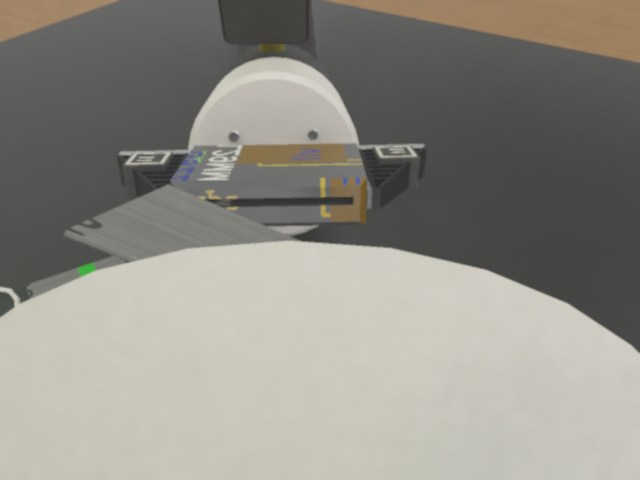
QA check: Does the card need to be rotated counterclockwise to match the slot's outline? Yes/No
Yes
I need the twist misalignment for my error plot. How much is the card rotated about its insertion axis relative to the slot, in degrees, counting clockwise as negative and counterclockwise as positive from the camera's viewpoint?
-26°
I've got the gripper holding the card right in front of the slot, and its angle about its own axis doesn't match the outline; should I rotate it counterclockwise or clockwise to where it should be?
Rotate it 26° counterclockwise.
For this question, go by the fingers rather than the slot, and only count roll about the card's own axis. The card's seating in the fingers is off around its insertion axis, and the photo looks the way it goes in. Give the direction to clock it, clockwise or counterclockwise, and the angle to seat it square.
counterclockwise, 25°
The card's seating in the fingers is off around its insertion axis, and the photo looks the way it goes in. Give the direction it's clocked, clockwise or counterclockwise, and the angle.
clockwise, 25°
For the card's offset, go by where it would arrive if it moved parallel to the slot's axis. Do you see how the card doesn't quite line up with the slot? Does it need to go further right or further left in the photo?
It needs to go further right.
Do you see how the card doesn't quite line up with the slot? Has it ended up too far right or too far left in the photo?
It's ended up too far left.
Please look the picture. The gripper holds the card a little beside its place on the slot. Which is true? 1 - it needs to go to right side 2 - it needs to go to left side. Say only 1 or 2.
1
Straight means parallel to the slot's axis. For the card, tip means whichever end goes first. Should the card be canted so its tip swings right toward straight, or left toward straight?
Right
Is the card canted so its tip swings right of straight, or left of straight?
Left
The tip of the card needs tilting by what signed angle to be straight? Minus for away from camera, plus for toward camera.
+17°
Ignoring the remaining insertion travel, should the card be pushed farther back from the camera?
Yes.
